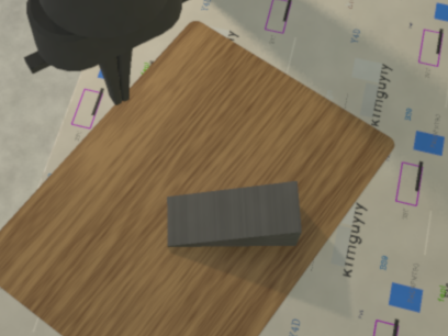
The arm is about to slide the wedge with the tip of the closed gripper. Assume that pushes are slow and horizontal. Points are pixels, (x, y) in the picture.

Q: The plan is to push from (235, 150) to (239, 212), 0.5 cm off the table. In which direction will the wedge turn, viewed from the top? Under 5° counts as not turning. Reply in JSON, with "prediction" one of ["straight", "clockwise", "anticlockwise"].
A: {"prediction": "anticlockwise"}
